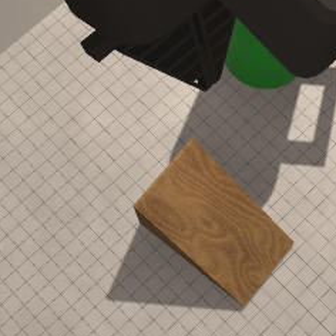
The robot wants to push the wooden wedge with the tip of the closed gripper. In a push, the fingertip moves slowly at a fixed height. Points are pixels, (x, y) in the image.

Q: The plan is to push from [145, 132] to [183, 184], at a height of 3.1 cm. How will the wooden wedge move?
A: It slides along with almost no turn.

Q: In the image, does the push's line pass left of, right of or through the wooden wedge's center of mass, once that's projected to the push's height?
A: Through it

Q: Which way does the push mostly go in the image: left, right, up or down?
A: down
